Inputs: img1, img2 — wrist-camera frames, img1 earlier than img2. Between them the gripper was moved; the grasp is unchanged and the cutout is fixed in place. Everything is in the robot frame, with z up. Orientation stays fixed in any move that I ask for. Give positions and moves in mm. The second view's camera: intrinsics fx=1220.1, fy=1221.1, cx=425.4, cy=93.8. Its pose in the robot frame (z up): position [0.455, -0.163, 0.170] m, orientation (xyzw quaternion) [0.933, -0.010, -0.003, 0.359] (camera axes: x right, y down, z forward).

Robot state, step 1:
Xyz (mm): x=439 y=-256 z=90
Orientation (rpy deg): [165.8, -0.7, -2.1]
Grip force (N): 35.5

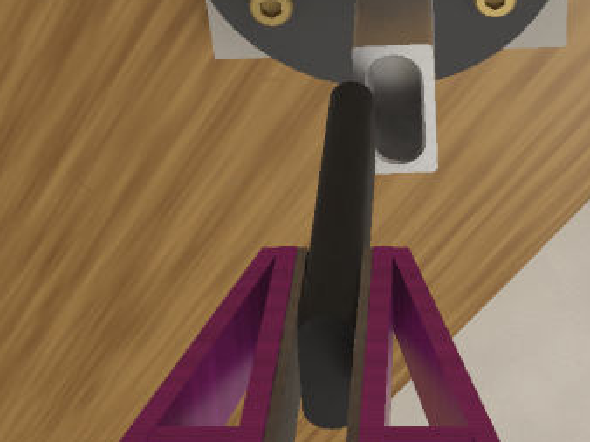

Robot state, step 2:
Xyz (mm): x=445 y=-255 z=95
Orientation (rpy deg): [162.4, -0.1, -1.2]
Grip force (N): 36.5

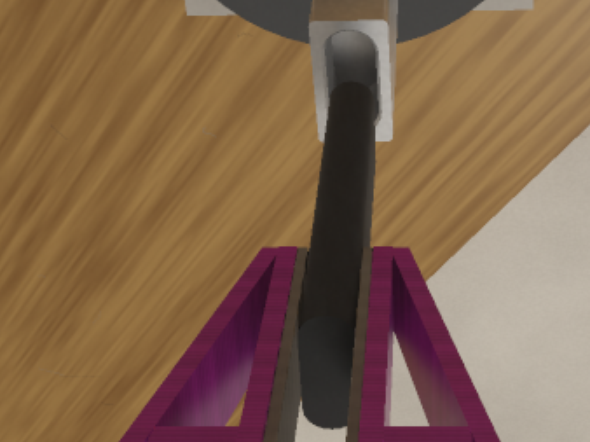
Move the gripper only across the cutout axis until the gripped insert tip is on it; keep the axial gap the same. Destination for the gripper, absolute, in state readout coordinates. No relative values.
x=445 y=-253 z=95

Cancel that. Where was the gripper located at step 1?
x=439 y=-256 z=90
